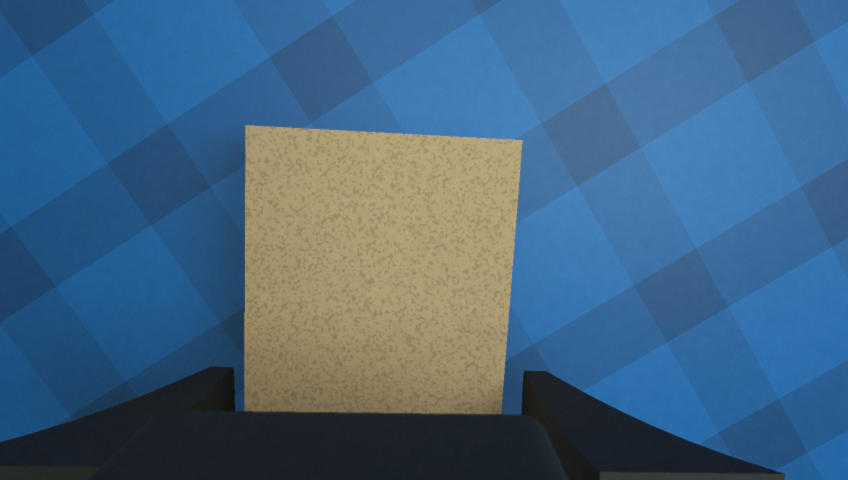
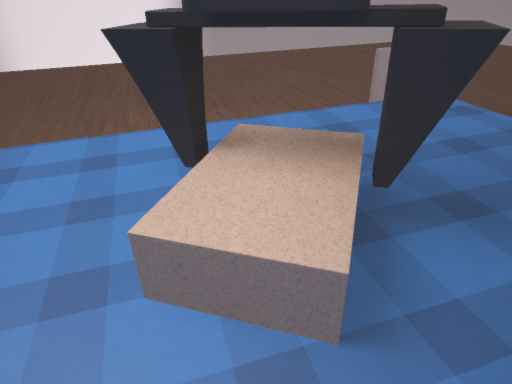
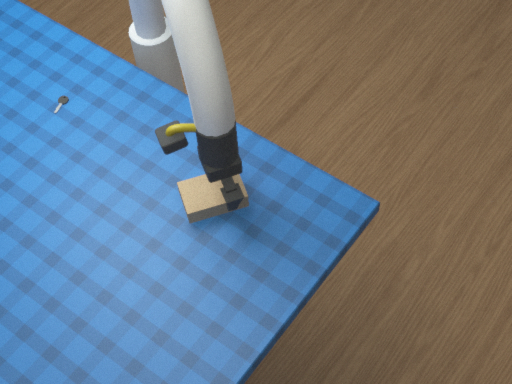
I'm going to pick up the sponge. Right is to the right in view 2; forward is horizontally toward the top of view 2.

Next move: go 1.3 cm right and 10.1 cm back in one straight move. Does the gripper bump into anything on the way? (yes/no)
yes
